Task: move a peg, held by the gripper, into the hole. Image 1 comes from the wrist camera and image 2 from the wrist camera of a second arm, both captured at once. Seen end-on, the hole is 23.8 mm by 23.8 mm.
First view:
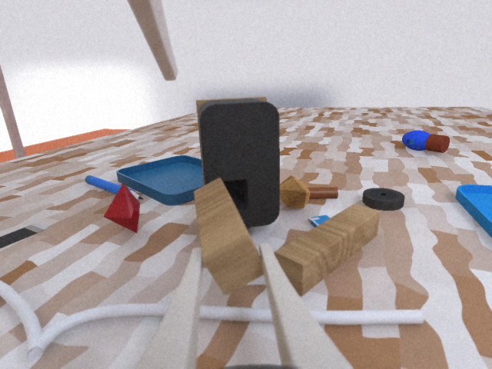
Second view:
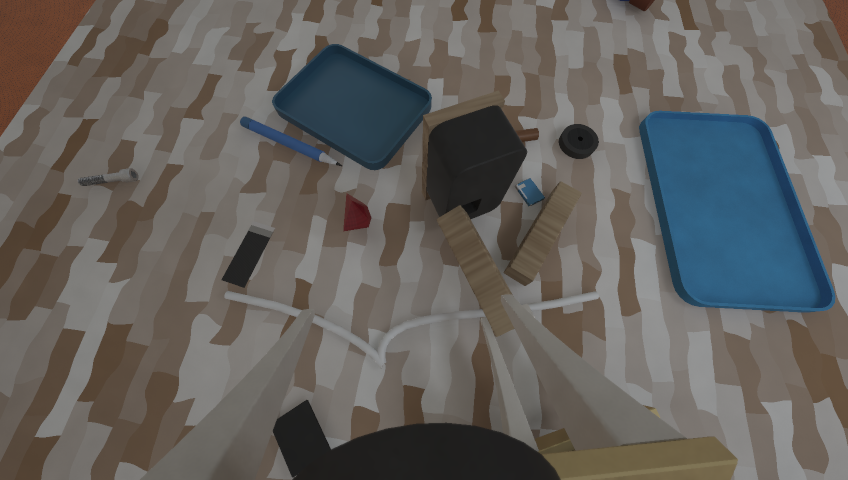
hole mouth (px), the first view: (232, 195)
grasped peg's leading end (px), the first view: (213, 197)
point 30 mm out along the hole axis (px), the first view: (238, 212)
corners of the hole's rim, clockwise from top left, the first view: (214, 182), (247, 178), (248, 208), (217, 212)
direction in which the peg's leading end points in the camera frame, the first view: [-0.20, -0.27, 0.94]
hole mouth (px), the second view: (466, 209)
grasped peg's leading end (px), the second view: (451, 216)
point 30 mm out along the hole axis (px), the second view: (482, 241)
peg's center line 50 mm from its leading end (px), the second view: (481, 270)
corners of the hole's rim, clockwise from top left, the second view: (454, 208), (482, 197), (476, 210), (451, 220)
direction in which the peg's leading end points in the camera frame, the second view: [-0.41, -0.84, 0.35]
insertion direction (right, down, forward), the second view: [-0.39, -0.87, 0.31]
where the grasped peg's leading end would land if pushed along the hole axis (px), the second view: (451, 215)
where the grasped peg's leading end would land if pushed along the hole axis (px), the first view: (213, 196)
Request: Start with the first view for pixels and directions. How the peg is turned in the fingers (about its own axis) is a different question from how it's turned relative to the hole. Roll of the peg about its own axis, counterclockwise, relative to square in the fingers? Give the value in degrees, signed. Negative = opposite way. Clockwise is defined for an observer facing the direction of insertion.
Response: 23.8
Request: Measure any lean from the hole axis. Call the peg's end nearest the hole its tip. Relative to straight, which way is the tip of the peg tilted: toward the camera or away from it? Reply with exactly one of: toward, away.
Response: away
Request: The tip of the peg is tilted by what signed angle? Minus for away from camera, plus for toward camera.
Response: -2.9°
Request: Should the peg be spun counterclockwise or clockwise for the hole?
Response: Clockwise
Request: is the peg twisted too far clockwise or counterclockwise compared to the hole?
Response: counterclockwise
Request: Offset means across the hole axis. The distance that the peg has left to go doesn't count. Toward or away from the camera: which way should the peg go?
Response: Away from the camera
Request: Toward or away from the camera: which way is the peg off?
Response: Toward the camera
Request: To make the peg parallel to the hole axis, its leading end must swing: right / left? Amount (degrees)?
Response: right, 1.7 degrees
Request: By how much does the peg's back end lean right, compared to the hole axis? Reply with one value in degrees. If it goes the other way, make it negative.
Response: 1.7
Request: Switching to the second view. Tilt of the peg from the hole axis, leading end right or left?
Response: left
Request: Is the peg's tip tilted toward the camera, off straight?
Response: No.
